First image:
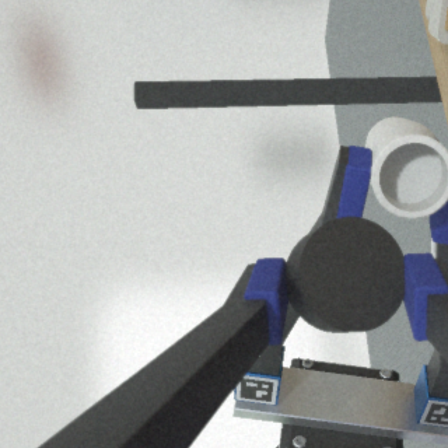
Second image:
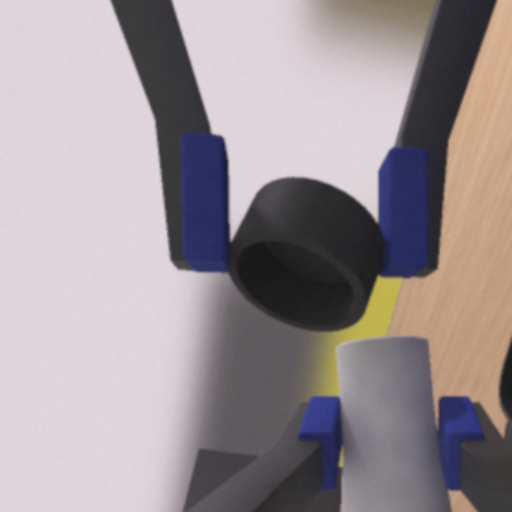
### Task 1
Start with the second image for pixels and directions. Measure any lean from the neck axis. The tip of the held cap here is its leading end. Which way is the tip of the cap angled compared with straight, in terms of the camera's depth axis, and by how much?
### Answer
Toward the camera, 26°

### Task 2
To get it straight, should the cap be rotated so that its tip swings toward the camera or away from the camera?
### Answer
Away from the camera

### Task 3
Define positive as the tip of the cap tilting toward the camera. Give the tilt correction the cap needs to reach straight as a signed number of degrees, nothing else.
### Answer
-26

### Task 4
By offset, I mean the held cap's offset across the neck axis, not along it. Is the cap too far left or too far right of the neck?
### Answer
left

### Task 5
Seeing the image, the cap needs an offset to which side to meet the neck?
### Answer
The right

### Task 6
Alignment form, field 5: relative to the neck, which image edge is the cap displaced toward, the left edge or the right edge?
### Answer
Left edge

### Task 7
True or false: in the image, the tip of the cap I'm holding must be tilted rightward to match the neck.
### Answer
True

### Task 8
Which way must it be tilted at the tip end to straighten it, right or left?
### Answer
right

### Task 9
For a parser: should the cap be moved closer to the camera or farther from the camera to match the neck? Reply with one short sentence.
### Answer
It should be moved farther from the camera.

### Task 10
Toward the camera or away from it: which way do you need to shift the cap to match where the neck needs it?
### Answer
Away

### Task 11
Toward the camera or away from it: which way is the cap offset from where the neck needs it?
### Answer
Toward
